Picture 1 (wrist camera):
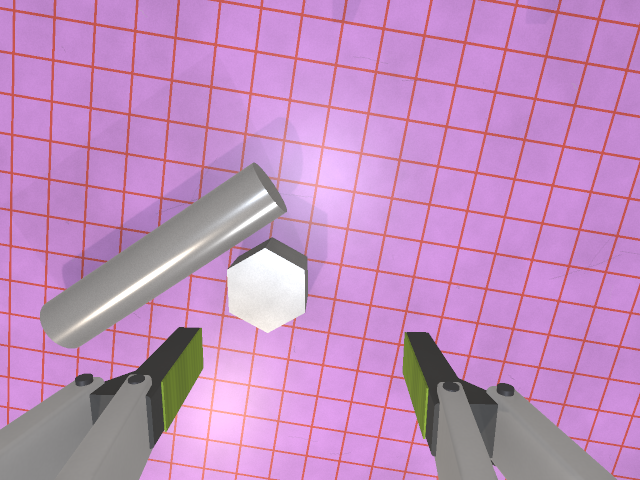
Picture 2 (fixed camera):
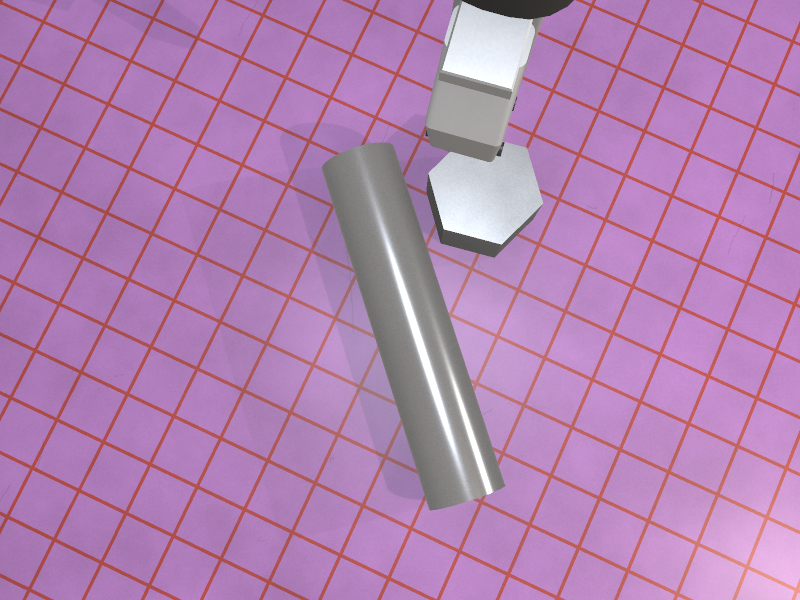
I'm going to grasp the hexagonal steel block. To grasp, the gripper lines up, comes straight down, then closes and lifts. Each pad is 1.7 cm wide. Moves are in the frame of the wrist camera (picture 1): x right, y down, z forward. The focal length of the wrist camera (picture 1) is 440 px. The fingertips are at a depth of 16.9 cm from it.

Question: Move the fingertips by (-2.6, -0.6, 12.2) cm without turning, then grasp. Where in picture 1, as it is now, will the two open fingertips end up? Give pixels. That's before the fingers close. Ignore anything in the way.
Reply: (212, 294) and (328, 296)

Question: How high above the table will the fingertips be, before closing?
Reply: 1.9 cm

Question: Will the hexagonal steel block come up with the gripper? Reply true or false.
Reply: true

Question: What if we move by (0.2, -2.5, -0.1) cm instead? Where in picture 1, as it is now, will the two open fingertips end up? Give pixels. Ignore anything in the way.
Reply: (208, 282) and (410, 286)

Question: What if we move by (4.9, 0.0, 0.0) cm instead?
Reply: (329, 347) and (531, 352)

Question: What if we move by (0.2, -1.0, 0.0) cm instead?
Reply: (207, 321) and (408, 325)

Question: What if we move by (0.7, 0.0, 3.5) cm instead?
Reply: (238, 329) and (404, 332)

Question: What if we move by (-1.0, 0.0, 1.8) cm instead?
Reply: (189, 337) and (370, 341)

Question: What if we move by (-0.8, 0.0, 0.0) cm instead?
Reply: (182, 347) and (383, 352)

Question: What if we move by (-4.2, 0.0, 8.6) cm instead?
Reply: (169, 311) and (301, 314)
